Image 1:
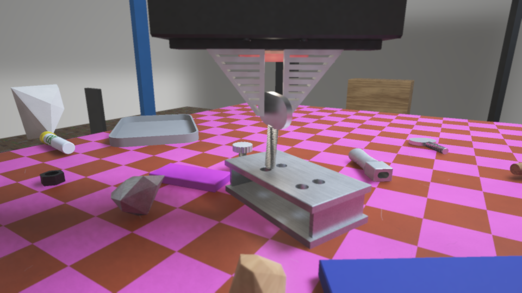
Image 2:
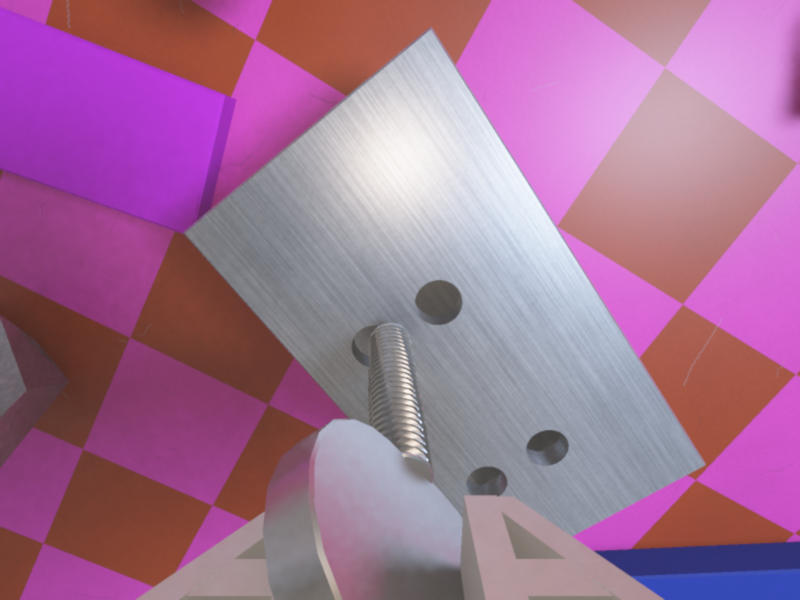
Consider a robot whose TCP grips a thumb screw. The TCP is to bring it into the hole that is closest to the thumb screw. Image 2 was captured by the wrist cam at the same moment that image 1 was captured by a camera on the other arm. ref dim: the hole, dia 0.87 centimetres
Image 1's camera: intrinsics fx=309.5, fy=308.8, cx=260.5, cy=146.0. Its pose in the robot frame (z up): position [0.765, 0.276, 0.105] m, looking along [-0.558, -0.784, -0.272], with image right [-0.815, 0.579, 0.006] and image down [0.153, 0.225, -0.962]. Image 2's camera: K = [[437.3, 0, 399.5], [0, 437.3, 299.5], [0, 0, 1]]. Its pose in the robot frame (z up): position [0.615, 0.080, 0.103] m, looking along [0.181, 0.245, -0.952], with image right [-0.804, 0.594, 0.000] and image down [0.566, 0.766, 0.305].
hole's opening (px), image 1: (265, 169)
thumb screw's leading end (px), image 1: (269, 166)
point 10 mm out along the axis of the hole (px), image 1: (265, 156)
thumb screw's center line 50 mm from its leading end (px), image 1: (275, 100)
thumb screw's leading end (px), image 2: (390, 341)
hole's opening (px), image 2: (374, 347)
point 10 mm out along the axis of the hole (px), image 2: (371, 371)
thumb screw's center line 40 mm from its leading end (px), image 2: (405, 543)
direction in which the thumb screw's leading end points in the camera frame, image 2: [-0.06, -0.42, 0.90]
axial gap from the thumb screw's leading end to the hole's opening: 1.5 mm
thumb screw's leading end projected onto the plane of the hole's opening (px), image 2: (390, 338)
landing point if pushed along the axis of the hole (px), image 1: (269, 168)
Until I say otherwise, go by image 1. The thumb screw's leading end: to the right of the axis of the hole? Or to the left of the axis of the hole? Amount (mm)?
right, 3.0 mm
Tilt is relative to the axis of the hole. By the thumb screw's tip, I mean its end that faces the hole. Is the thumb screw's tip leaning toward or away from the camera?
It's leaning away from the camera.
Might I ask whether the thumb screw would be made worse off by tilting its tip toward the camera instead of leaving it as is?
No
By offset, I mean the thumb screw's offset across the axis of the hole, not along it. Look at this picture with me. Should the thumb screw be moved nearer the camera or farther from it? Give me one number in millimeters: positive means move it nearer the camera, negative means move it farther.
+1.9 mm
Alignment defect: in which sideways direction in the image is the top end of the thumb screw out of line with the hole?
Right
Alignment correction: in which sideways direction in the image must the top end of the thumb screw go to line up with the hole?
Left
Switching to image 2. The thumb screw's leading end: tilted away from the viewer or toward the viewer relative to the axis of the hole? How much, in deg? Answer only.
toward, 7 deg
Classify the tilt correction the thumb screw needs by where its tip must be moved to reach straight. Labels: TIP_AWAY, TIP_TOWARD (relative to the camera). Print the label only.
TIP_AWAY
